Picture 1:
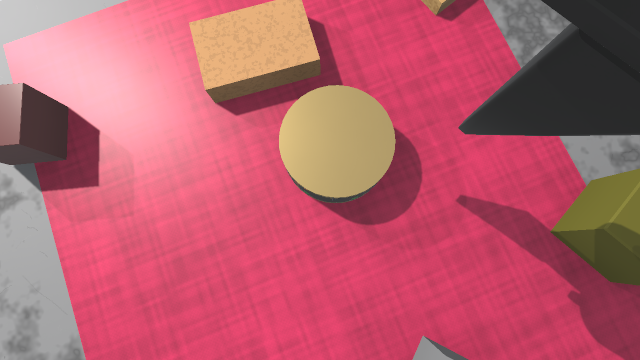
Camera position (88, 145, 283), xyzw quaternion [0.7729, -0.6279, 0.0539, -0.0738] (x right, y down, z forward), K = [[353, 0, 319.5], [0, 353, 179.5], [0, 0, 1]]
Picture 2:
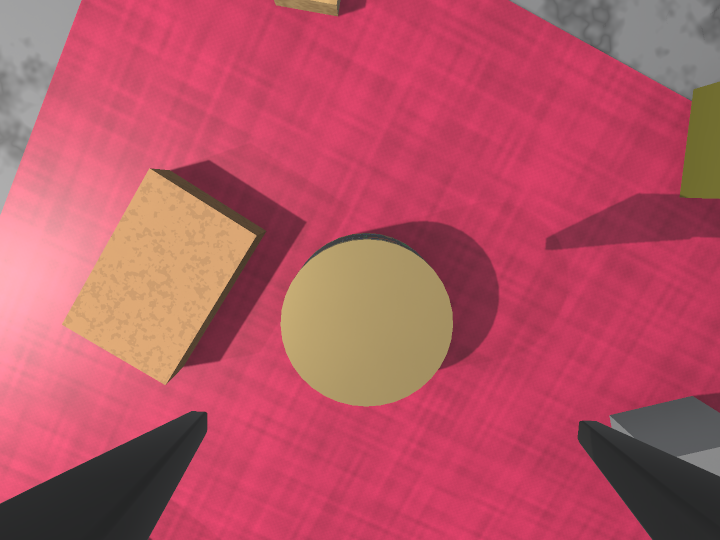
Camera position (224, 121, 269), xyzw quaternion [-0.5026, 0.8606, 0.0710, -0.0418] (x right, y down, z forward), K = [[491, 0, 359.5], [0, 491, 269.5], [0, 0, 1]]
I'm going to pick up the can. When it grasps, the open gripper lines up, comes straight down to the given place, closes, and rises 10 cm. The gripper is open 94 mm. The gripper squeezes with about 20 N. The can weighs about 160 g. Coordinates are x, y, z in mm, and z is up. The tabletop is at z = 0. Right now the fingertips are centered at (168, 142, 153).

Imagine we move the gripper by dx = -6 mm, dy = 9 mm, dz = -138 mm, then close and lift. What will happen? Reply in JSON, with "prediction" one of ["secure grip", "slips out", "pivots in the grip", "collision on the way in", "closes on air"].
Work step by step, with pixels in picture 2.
Open fingertips: (277, 317) and (453, 321)
Their height above the table: 15 mm
Way in: clear.
The fingers overlap it by 20 mm from their tips.
Width at the pads: 84 mm
Once gripped, the pads press on it head-on.
Weight: about 160 g
Center of mass: (366, 316), 2 mm horizontally from the middle of where it's gripped
The pads can hold that.
Answer: {"prediction": "secure grip"}

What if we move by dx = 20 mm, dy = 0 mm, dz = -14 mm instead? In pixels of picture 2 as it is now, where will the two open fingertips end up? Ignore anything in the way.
(185, 339) and (525, 347)

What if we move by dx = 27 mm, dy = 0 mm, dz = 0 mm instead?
(149, 333) and (532, 342)

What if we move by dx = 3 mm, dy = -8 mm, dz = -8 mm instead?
(238, 383) and (588, 392)

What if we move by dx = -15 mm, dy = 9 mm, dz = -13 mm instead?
(224, 457) and (552, 465)
